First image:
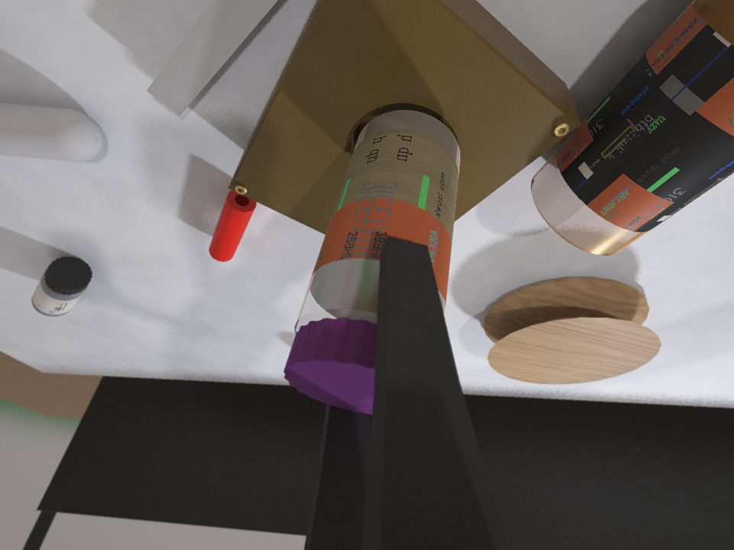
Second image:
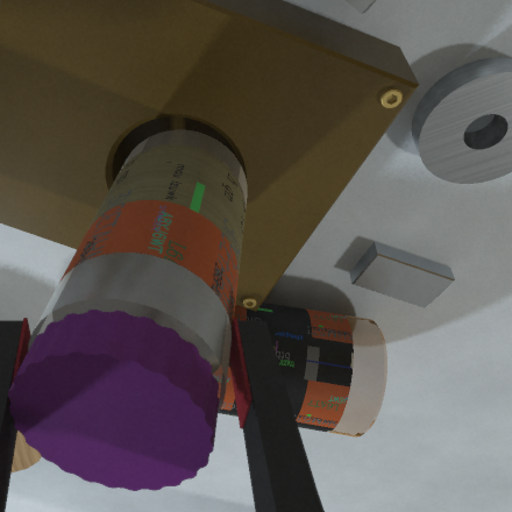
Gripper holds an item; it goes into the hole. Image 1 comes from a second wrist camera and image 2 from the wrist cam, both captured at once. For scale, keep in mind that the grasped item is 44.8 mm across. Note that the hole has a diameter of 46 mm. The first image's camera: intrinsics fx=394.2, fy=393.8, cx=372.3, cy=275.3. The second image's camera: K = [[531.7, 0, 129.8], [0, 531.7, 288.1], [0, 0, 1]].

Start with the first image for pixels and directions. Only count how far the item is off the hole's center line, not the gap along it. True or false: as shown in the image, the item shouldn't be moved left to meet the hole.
False
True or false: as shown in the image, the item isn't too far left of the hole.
True
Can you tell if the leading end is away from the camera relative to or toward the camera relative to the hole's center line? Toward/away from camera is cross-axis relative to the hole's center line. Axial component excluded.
toward
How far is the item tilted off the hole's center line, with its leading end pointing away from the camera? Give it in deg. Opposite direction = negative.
-1
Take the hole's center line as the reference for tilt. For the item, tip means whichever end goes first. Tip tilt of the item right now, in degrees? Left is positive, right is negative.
-6°
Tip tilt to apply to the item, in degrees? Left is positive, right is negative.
+6°
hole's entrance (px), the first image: (401, 156)
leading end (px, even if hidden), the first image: (407, 154)
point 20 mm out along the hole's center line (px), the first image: (399, 187)
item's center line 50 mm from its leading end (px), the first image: (388, 243)
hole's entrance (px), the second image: (174, 180)
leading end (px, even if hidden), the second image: (182, 189)
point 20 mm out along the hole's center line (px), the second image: (167, 213)
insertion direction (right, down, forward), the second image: [0.17, -0.68, 0.71]
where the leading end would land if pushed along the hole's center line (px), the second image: (183, 185)
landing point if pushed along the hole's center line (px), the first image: (407, 151)
